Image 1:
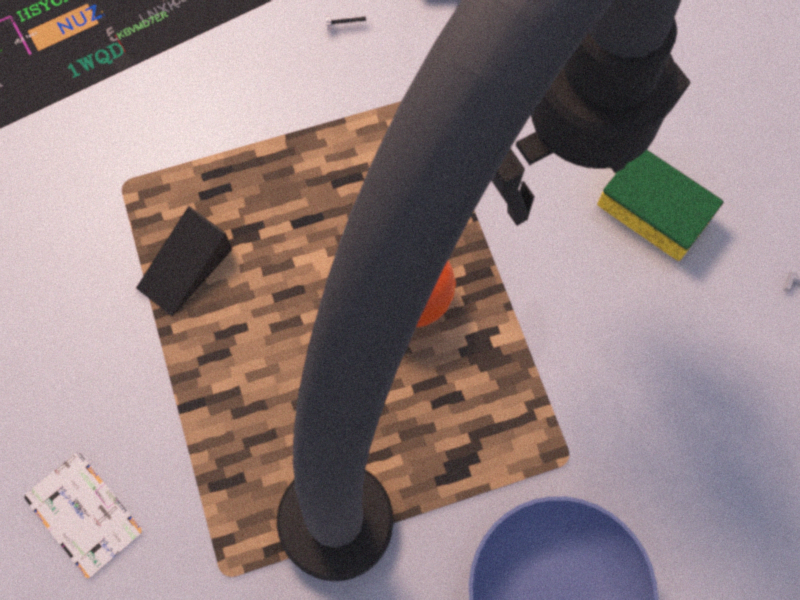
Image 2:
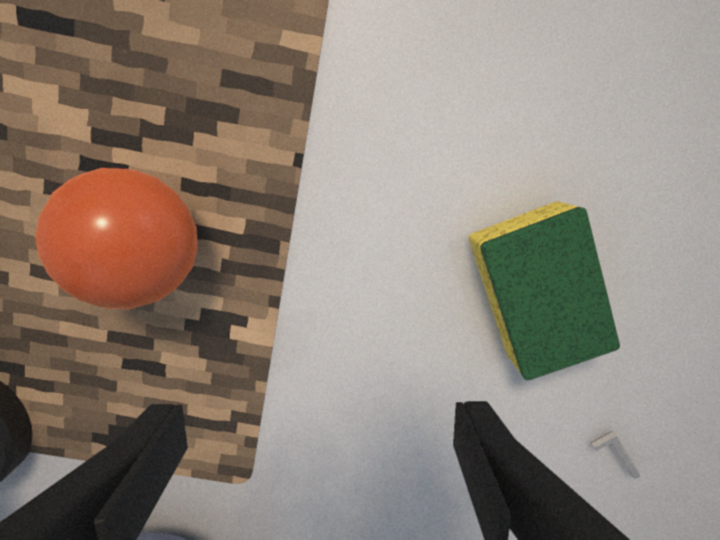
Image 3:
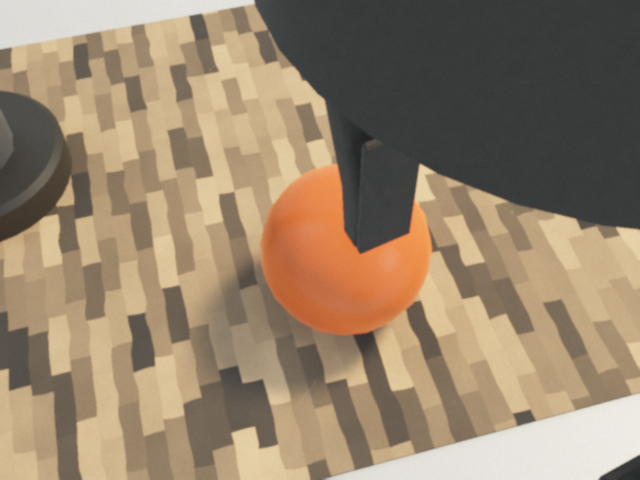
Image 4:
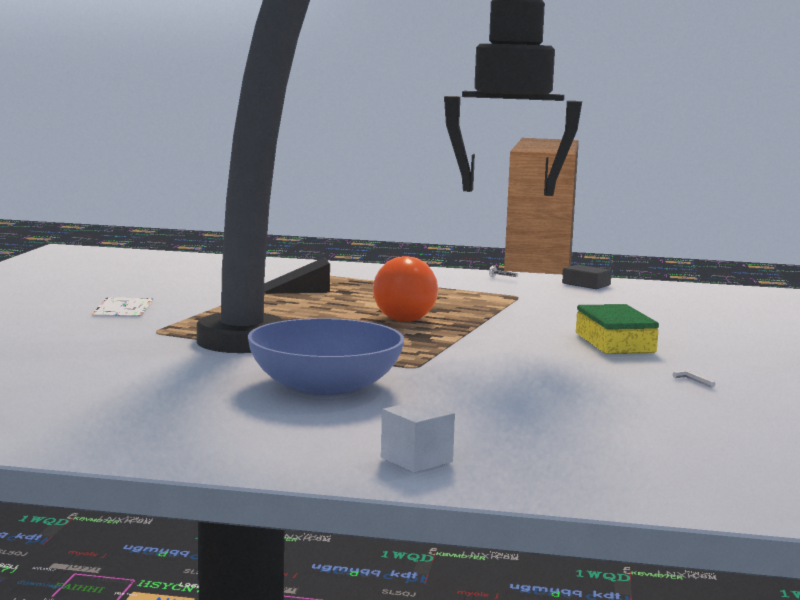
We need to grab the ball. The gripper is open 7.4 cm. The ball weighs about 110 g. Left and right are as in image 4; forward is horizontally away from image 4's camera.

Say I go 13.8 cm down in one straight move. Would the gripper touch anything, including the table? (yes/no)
no
